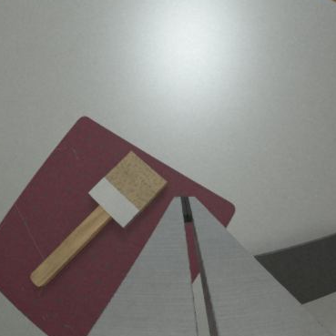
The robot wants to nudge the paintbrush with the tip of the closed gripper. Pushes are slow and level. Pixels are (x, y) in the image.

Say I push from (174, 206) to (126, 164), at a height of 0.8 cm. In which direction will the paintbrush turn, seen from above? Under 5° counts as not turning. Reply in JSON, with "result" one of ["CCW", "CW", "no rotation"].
{"result": "CCW"}
